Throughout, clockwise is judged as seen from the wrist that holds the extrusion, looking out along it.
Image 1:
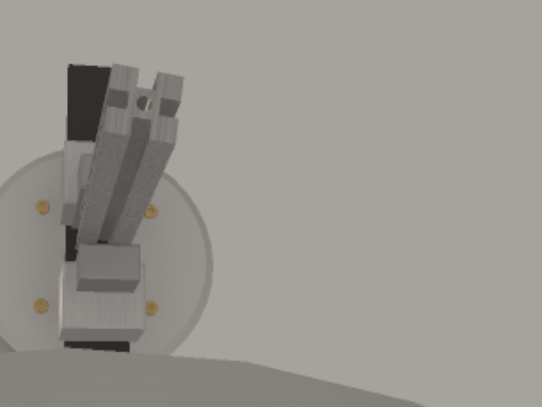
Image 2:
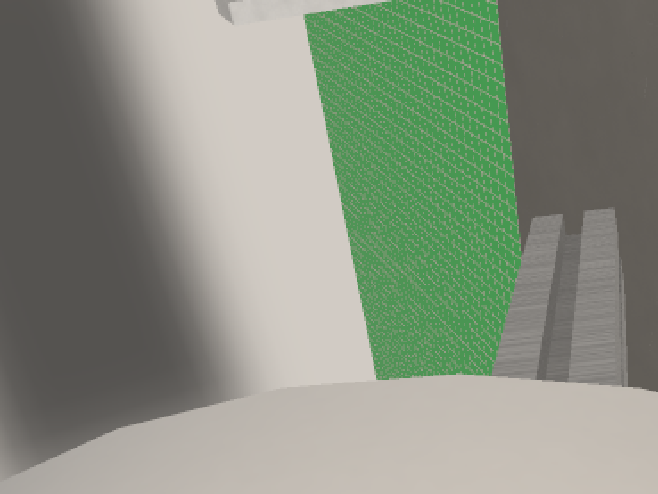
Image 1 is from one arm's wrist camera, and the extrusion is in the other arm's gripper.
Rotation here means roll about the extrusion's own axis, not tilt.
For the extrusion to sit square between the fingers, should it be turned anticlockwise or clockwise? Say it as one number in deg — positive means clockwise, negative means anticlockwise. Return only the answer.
7.2
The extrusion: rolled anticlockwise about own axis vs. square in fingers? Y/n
yes
